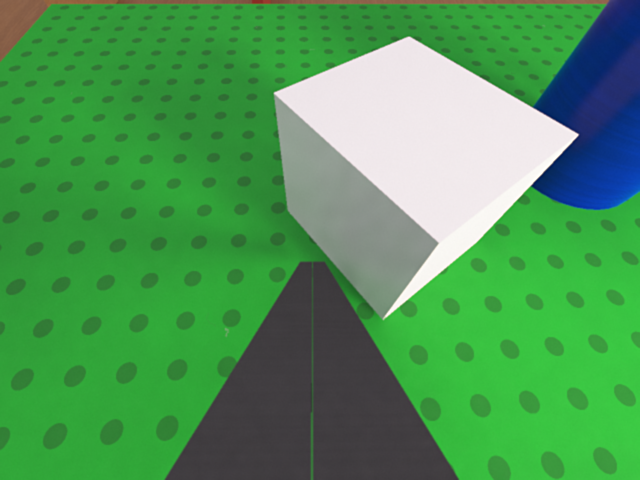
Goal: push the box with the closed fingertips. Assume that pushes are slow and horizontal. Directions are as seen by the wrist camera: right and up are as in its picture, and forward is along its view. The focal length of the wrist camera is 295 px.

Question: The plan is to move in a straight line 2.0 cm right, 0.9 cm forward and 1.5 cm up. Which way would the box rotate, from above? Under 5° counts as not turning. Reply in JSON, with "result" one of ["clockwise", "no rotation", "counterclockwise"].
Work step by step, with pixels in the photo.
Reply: The push goes from (312, 266) to (349, 237).
In the photo, it goes mostly right.
The center of mass is at (395, 182). Projected to the push's height, it's at (384, 212).
The push's line passes through the center of mass.
Pushing right, through the center of mass, slides it with almost no turn.
Answer: {"result": "no rotation"}

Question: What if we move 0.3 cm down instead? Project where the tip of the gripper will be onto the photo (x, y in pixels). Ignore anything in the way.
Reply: (312, 273)

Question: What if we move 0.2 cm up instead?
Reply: (312, 263)

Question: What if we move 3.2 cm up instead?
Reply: (312, 202)
